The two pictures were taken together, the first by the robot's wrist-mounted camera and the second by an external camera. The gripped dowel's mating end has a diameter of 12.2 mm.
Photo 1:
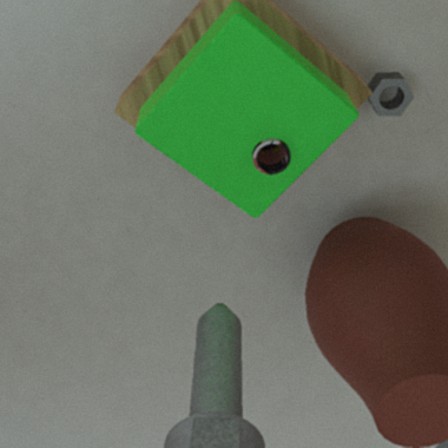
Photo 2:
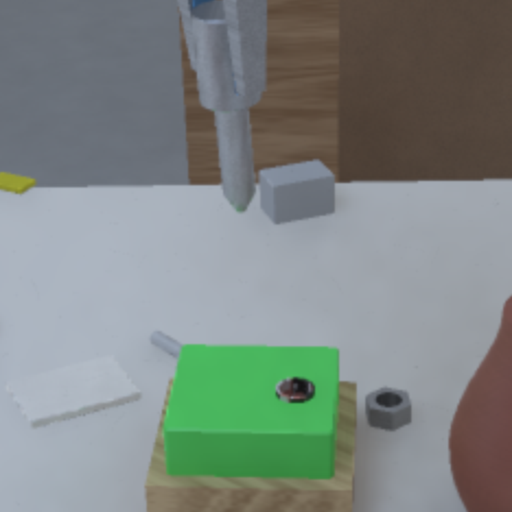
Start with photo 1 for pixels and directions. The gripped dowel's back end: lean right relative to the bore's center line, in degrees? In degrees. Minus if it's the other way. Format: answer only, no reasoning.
-3

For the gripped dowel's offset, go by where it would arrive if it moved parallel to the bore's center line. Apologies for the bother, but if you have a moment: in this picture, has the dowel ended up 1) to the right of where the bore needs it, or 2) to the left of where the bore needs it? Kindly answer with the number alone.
2

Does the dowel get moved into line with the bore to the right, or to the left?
right
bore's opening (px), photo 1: (271, 158)
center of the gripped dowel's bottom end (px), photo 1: (219, 308)
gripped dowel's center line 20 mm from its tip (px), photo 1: (217, 363)
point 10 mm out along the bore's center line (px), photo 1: (274, 169)
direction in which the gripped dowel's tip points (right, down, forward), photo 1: [0.00, -0.35, 0.94]
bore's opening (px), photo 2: (295, 387)
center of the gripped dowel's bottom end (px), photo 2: (241, 210)
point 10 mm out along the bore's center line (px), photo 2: (295, 367)
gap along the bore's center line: 88.5 mm
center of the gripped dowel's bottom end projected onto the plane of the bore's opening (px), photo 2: (248, 408)
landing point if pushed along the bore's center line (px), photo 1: (214, 160)

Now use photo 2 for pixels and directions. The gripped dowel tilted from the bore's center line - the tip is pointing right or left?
right

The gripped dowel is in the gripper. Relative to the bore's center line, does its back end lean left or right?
left
